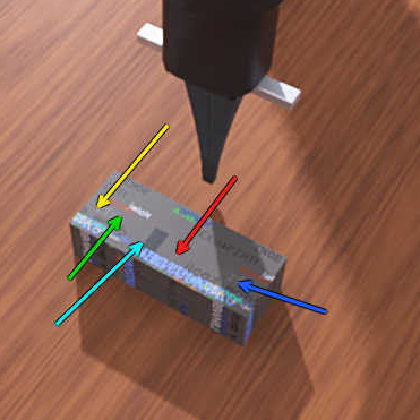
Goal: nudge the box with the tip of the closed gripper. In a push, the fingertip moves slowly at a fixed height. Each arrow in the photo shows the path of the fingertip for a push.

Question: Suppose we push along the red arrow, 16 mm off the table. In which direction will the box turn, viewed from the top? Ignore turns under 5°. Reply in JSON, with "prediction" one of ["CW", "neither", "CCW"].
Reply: {"prediction": "neither"}
